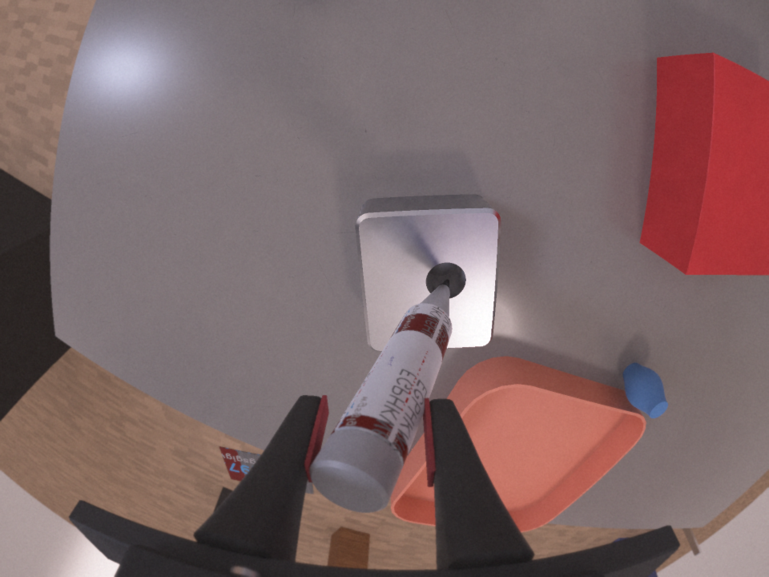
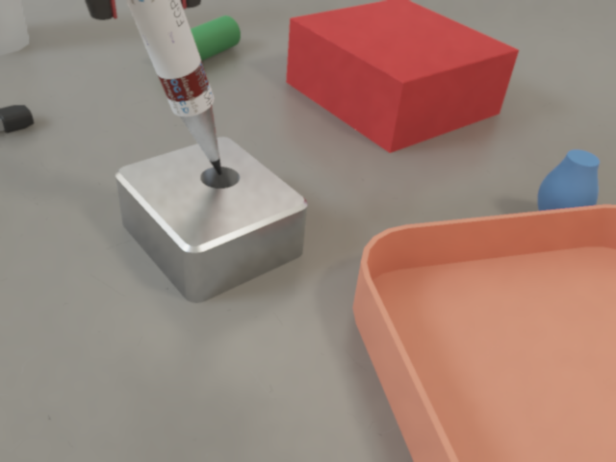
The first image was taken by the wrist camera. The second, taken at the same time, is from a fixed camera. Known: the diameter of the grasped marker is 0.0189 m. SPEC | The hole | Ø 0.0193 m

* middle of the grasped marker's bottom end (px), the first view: [447, 281]
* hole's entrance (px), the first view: [446, 281]
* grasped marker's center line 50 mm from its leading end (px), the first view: [422, 337]
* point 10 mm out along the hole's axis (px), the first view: [448, 290]
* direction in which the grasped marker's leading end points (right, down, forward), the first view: [0.33, -0.41, 0.85]
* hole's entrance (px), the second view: [220, 177]
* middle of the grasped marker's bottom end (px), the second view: [220, 173]
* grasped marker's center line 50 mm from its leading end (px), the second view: [187, 88]
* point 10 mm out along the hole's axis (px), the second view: [219, 159]
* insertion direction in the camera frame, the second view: [-0.08, 0.78, 0.63]
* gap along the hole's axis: 1.5 mm
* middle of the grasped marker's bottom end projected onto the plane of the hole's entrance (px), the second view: [220, 176]
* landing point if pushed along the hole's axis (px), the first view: [447, 279]

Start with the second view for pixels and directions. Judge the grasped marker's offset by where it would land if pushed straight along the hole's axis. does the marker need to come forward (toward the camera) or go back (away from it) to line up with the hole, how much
forward, 0.9 mm

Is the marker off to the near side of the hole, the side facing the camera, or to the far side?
far

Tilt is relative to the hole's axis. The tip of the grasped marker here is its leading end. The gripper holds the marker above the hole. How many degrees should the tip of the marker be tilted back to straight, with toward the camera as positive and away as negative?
+7°

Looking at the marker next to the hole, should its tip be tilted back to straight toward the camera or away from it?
Its tip should be tilted back toward the camera.

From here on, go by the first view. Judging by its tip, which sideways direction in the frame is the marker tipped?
Right

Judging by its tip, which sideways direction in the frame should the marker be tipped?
Left
